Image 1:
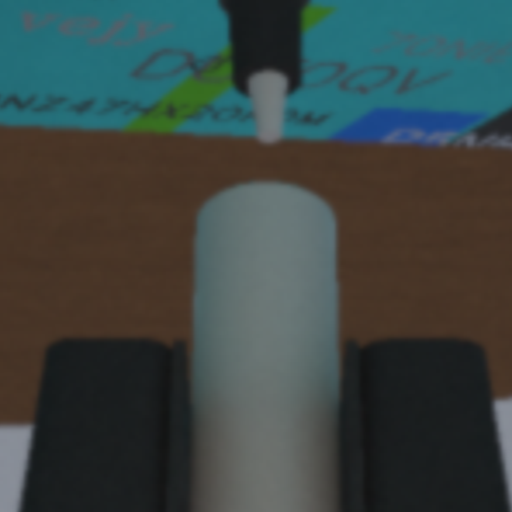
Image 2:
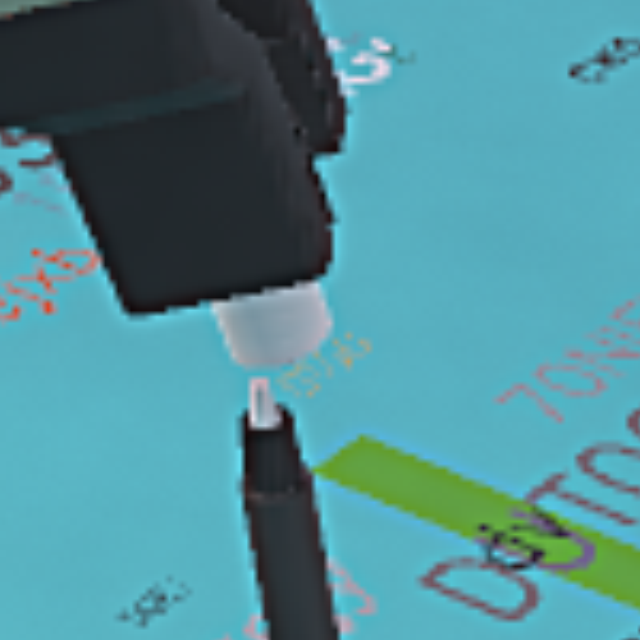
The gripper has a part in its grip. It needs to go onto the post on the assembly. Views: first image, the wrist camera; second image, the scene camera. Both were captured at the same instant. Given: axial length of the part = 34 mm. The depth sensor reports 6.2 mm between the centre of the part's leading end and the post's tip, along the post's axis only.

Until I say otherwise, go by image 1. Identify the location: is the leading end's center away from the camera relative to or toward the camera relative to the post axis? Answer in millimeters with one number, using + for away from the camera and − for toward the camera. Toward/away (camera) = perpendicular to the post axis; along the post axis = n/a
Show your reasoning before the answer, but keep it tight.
Image 1: leading end at (265, 221), post at (269, 136)
Image 2: leading end at (281, 336), post at (258, 381)
Let g be the gap along the axis, d the offset away from image 1's camera, and s the offset to the right in image 1
s ≈ -0.6 mm
In image 1 it looks 7.1 mm out along the axis: 0.87 g + 0.49 d = 7.1
In image 2 it looks 3.2 mm across the axis (right is positive): 0.99 d + 0.17 s = 3.2
Solving: g = 6.3 mm, d = 3.3 mm
Answer: 3.3
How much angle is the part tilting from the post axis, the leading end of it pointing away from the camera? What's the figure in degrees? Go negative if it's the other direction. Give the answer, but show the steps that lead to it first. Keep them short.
If it were straight, the part would be seen about 64° from end-on
It's seen about 55° from end-on
Its tail end leans 64 - 55 = 9° toward the camera, so its leading end points away from the camera
Answer: 9
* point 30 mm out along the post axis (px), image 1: (282, 481)
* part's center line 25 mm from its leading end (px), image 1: (265, 491)
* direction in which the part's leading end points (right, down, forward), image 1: [0.00, -0.84, 0.54]
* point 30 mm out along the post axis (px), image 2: (219, 155)
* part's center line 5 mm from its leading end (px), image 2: (267, 301)
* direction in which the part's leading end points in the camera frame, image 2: [0.30, 0.79, 0.53]
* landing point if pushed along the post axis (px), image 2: (288, 382)
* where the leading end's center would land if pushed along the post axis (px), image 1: (263, 156)
